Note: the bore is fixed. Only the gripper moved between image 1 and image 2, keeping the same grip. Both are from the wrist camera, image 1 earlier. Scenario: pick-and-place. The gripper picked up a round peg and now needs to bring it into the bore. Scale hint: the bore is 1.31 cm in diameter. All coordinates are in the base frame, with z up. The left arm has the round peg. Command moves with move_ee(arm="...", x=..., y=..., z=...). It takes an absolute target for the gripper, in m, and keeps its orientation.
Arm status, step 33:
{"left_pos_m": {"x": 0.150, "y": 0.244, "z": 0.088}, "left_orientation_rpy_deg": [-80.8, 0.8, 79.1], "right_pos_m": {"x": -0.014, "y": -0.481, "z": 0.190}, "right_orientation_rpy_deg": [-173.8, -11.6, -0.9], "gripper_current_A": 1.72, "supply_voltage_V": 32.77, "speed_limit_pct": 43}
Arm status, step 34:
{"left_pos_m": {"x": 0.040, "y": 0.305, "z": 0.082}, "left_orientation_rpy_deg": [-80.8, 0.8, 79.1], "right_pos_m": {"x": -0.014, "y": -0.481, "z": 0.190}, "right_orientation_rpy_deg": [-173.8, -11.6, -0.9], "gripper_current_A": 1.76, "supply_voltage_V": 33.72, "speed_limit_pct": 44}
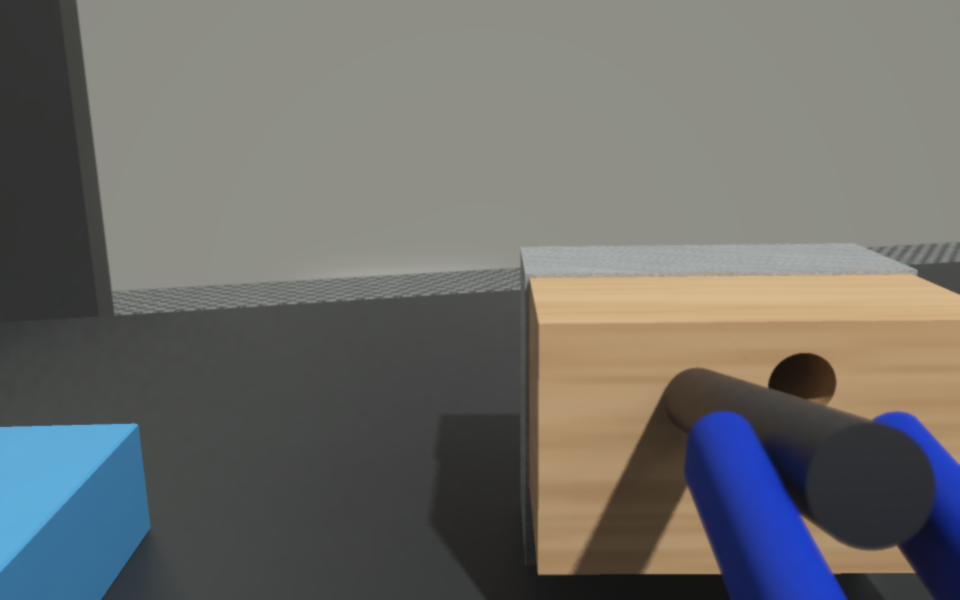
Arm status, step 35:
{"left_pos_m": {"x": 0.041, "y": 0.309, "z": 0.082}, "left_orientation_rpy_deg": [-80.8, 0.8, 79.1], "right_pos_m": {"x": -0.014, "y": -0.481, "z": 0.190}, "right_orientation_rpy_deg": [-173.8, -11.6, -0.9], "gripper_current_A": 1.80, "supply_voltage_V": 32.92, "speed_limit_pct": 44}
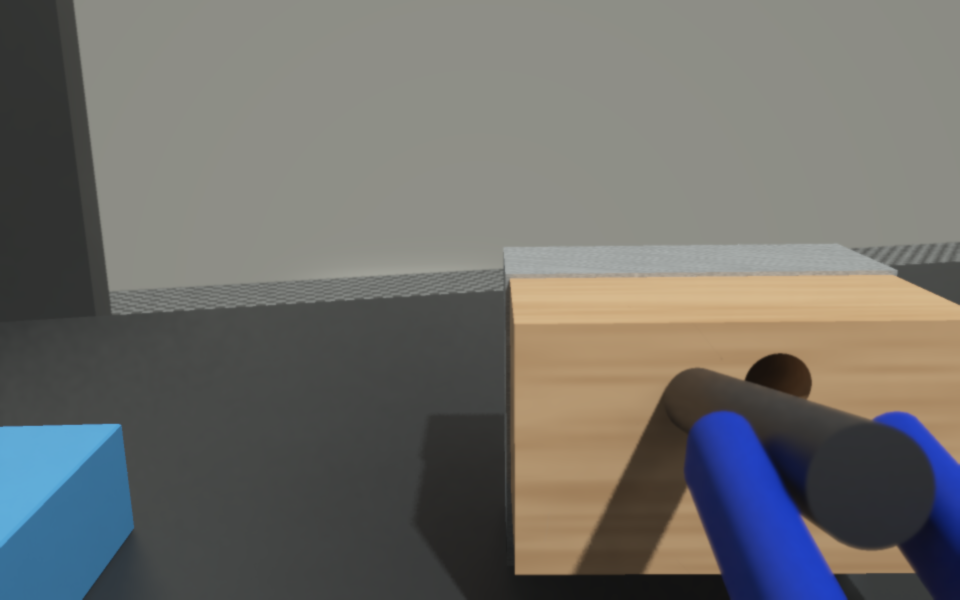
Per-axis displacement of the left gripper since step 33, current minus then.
{"x": -0.109, "y": 0.065, "z": -0.006}
